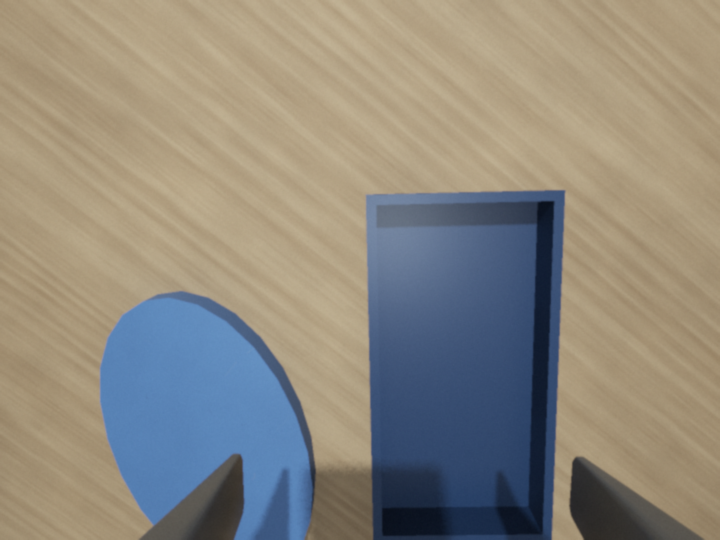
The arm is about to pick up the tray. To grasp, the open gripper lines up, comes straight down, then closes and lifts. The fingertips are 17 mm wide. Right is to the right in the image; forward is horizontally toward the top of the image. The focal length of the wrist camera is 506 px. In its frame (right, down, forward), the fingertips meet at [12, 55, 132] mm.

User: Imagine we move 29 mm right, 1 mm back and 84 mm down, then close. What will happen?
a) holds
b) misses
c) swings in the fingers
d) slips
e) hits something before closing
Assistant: a
